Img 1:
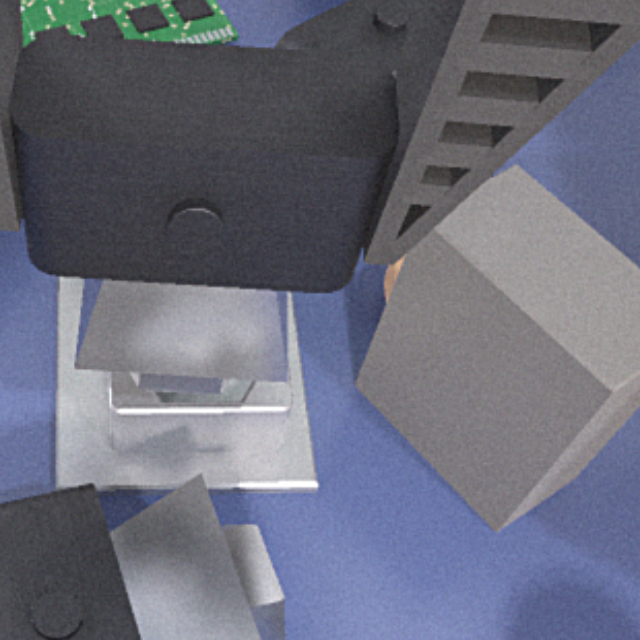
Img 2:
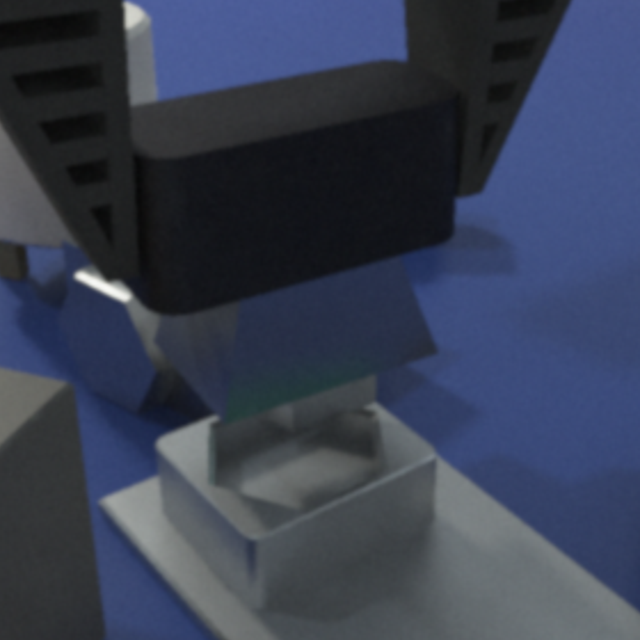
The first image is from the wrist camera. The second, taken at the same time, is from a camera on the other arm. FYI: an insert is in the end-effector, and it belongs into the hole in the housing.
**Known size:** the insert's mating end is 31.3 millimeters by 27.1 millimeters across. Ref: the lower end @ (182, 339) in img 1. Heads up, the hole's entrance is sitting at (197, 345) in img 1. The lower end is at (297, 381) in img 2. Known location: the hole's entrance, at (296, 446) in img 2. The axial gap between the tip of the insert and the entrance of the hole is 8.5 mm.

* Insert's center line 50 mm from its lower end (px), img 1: (204, 102)
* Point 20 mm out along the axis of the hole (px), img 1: (206, 272)
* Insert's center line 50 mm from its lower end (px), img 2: (287, 111)
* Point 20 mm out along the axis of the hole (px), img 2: (293, 347)
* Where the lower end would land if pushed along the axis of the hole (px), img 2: (298, 421)
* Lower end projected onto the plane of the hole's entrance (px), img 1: (179, 368)
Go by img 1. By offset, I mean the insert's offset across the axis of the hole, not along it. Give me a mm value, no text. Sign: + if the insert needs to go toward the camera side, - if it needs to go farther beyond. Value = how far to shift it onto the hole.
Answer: -6
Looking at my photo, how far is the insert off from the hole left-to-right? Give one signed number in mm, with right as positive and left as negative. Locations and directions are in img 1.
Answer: -3 mm
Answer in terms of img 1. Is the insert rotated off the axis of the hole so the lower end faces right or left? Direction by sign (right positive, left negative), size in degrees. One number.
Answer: 0
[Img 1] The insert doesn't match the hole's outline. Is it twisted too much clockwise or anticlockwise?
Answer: clockwise
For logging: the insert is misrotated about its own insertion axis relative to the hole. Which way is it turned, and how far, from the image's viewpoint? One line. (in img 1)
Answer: clockwise 5 degrees
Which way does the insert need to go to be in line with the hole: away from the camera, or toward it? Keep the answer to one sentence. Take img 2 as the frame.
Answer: It needs to go toward the camera.
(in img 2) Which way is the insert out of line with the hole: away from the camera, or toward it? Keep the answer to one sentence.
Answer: It is out of line away from the camera.
